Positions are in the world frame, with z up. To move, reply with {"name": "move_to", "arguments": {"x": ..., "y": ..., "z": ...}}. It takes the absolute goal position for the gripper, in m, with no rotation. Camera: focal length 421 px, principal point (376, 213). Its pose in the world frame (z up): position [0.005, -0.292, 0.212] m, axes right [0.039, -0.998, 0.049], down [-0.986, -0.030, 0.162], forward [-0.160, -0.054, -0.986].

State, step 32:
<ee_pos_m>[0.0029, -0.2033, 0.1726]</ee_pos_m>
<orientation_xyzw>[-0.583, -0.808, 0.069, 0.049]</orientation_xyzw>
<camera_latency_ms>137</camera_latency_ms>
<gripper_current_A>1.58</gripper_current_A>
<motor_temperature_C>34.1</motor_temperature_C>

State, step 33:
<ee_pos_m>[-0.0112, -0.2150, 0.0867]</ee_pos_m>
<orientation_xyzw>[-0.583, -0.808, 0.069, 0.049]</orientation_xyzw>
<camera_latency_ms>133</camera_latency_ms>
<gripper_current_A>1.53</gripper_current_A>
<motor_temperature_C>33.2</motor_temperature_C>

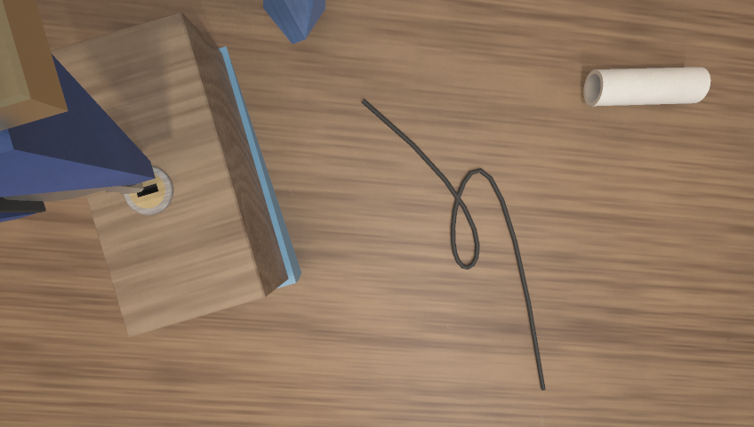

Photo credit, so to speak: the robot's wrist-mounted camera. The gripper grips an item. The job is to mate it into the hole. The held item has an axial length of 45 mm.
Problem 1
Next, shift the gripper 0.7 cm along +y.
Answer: {"name": "move_to", "arguments": {"x": -0.0112, "y": -0.2080, "z": 0.0867}}

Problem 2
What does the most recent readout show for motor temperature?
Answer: 33.2 C

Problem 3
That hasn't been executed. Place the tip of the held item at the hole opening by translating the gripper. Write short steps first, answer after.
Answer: Now at [-0.0112, -0.2150, 0.0867]
Move by [-0.0011, -0.0004, -0.0059]
x: -0.0112 - 0.0011 = -0.0123
y: -0.2150 - 0.0004 = -0.2154
z: 0.0867 - 0.0059 = 0.0808
Final answer: {"name": "move_to", "arguments": {"x": -0.0123, "y": -0.2154, "z": 0.0808}}
